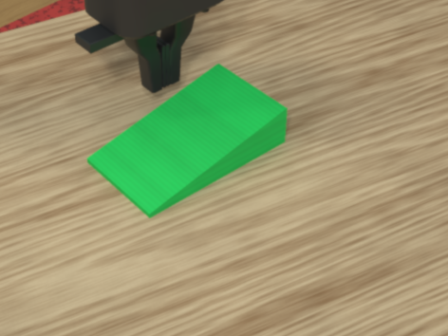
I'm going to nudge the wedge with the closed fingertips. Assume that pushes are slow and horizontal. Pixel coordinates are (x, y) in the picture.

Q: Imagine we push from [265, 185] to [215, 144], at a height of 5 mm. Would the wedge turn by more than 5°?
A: No.
